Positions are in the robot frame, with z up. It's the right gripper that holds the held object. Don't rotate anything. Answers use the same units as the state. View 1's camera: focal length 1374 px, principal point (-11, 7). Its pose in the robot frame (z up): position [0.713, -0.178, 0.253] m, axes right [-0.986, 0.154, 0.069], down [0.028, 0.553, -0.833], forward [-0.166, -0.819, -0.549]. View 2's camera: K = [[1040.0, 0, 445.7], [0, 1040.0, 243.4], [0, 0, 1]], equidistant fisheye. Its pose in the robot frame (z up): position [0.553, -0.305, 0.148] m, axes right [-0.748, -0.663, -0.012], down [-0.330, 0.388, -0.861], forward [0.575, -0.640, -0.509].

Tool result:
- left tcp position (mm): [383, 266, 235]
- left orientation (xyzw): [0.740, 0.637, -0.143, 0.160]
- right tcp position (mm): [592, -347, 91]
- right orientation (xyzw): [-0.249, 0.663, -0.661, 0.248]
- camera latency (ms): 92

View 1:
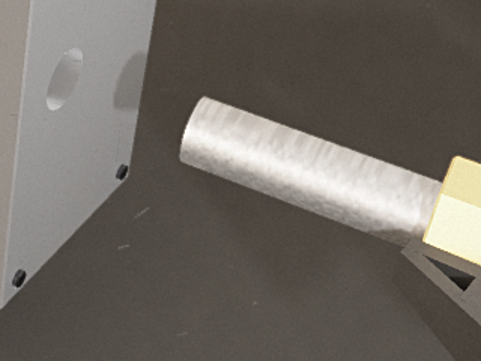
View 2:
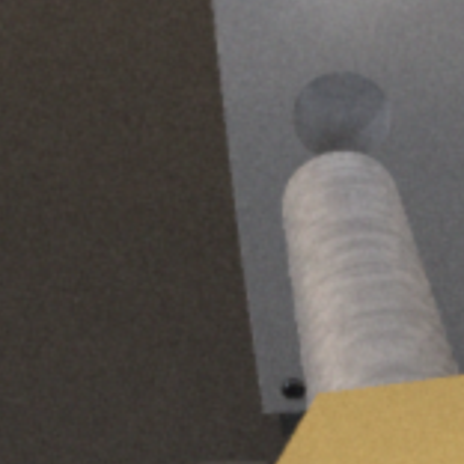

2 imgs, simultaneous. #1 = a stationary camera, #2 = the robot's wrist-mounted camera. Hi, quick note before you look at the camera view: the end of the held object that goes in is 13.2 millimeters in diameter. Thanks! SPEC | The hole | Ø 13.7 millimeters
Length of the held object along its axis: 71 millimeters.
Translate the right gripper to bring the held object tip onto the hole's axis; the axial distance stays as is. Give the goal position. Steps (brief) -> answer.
Now at [592, -347, 91]
Move by [0, 0, -2]
x: 592 + 0 = 592
y: -347 + 0 = -347
z: 91 - 2 = 89
=> [592, -347, 89]
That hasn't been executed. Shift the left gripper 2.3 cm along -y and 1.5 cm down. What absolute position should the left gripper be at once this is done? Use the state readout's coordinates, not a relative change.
[383, 243, 220]
